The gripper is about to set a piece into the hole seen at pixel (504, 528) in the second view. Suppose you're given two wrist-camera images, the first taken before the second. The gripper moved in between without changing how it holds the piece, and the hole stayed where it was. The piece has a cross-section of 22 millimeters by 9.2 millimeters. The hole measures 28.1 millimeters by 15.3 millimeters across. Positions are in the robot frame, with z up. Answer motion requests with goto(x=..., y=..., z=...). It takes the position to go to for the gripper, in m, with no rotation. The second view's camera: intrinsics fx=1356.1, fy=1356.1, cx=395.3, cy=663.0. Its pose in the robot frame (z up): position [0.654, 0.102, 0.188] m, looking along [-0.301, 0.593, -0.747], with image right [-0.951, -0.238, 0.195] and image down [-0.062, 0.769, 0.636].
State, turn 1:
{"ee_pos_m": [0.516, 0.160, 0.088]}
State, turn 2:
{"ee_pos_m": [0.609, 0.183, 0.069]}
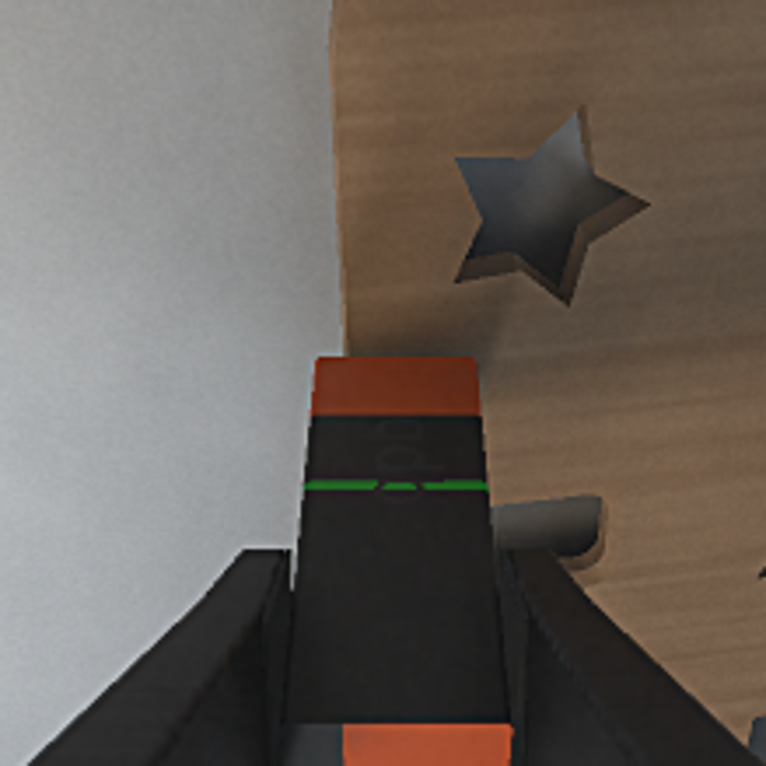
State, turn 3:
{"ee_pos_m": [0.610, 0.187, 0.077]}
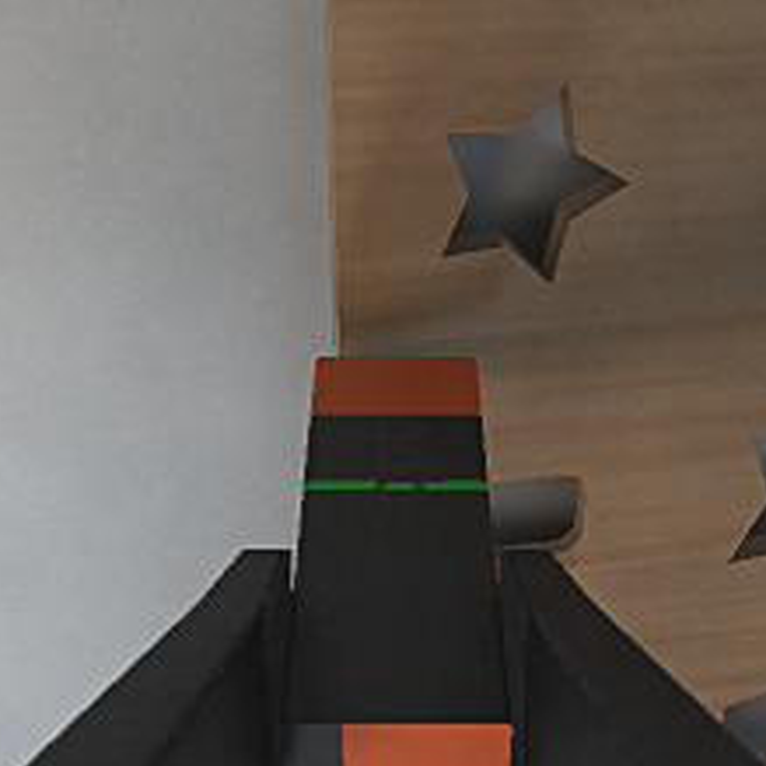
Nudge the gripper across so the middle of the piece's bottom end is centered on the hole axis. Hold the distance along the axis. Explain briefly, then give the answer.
Now at [0.610, 0.187, 0.077]
Move by [-0.027, 0.027, 0.000]
x: 0.610 - 0.027 = 0.583
y: 0.187 + 0.027 = 0.214
z: 0.077 + 0.000 = 0.077
Final answer: goto(x=0.583, y=0.214, z=0.077)
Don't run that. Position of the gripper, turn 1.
[0.516, 0.160, 0.088]
